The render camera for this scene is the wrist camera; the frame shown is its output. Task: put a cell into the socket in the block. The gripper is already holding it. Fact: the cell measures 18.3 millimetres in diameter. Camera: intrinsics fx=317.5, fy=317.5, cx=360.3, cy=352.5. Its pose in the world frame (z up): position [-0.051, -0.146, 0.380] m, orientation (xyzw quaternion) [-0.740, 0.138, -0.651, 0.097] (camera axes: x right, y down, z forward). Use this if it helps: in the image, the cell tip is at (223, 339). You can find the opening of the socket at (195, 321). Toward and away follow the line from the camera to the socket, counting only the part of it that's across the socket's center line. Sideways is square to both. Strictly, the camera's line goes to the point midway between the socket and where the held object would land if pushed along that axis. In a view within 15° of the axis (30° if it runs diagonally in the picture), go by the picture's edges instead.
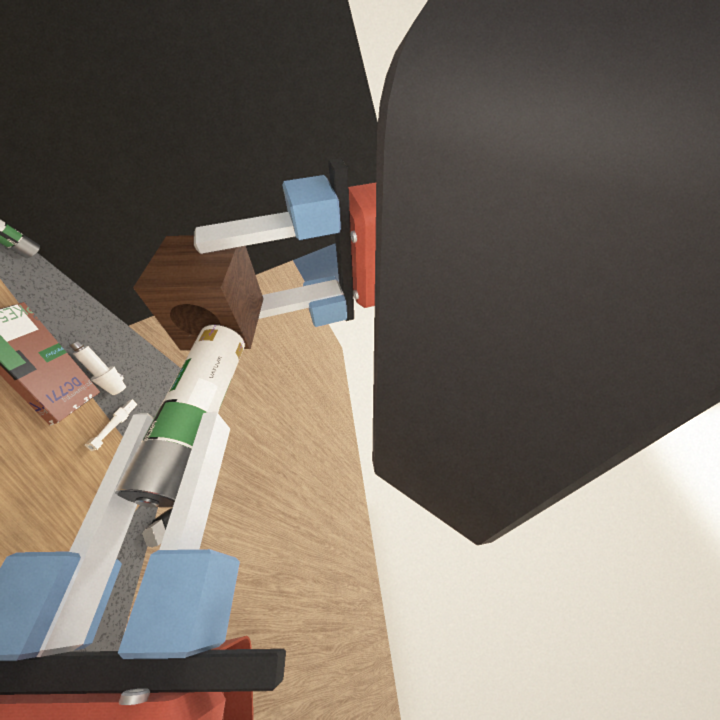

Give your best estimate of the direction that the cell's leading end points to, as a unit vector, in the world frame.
[0.70, 0.68, 0.22]
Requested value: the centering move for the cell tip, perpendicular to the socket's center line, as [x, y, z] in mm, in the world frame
[-6.3, 7.5, -7.4]
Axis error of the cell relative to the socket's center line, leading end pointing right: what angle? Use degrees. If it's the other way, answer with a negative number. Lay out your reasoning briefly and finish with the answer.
Leading end at (223, 339)
50 mm back along its center line: (170, 451)
If it were straight, that would be at (185, 454)
The difference has a component of 14.4 px left
At about 3.34 px/mm, that's 14.4 / 3.34 = 4.3 mm
Its rear end leans asin(4.3 / 50) = 5° that way, so its leading end points right
So: 5
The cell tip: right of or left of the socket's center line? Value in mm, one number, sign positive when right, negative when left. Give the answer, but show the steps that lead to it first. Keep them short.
Leading end at (223, 339), socket at (195, 321)
Gap along the axis ≈ 4.4 mm
Pushed straight in, it lands at (225, 331)
Its miss has a component of 31.6 px right
Scale that way ≈ 2.57 px/mm
Offset = 31.6 / 2.57 = 12.3 mm
So: 12.3
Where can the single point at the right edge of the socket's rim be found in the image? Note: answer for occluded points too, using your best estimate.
(220, 329)
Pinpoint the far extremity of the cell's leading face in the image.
(218, 350)
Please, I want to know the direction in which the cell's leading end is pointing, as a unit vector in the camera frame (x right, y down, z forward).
[0.07, -0.77, 0.64]
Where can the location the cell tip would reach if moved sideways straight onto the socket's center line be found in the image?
(192, 328)
